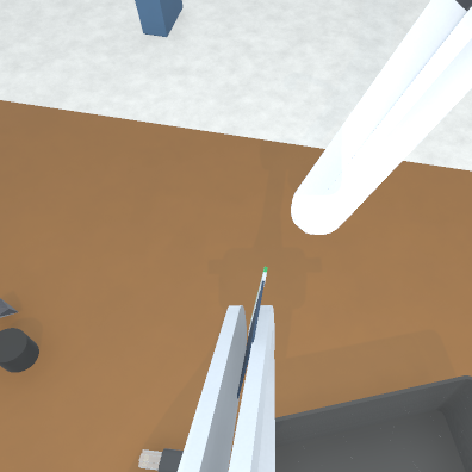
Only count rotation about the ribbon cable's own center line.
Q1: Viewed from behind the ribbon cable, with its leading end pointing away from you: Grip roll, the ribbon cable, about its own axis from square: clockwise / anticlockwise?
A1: Clockwise
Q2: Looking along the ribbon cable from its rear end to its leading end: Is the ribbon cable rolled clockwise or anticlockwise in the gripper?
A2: Clockwise
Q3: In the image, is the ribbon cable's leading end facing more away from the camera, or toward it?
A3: Away
